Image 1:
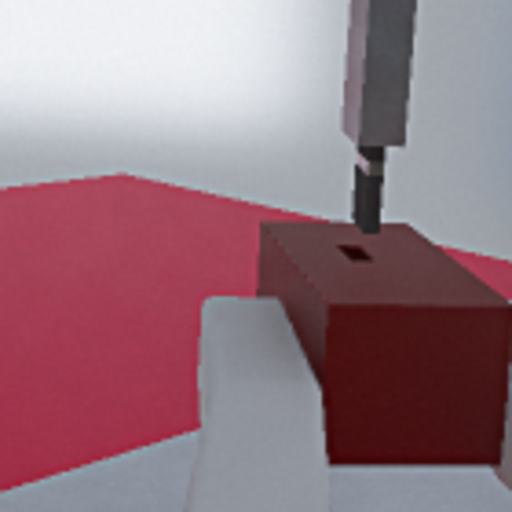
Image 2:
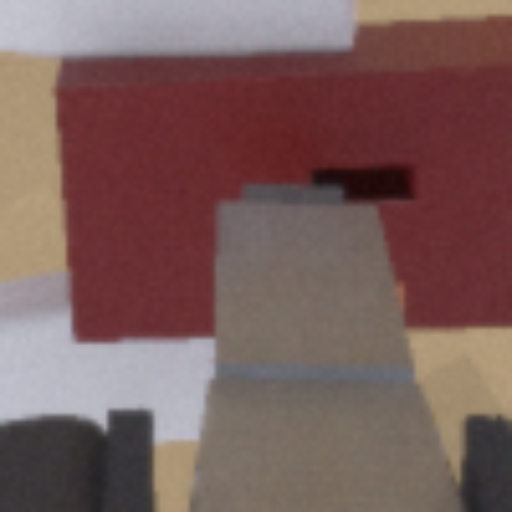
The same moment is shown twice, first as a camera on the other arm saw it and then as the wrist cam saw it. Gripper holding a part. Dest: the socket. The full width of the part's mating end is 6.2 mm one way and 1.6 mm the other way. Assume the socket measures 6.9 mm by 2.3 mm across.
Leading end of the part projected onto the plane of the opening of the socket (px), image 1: [362, 264]
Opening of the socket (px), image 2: [361, 185]
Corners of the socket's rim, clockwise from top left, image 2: [308, 171], [413, 166], [415, 200], [310, 204]
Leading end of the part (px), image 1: [365, 226]

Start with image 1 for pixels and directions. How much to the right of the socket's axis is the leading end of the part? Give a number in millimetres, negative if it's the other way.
1

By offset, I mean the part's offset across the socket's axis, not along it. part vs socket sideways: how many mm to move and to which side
1 mm, left
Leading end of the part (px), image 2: [292, 197]

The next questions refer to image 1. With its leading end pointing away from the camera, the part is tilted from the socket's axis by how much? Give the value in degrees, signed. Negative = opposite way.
1

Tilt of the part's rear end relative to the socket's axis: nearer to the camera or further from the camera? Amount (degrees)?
Nearer, 1°
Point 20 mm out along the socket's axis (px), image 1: [369, 68]
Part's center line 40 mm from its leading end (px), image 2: [317, 443]
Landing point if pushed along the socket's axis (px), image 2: [289, 180]

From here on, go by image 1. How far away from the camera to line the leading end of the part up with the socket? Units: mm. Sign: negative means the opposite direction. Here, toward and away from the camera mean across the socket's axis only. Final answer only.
5

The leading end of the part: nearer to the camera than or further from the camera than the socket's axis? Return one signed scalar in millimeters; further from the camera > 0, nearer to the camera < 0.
-5

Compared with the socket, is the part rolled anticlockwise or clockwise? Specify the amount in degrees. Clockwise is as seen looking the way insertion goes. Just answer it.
Clockwise, 3°

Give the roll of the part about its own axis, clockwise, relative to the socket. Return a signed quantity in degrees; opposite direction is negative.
3

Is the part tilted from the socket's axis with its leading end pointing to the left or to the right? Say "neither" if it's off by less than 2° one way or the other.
neither
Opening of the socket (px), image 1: [356, 253]

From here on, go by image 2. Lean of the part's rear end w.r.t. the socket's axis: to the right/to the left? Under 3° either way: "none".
none
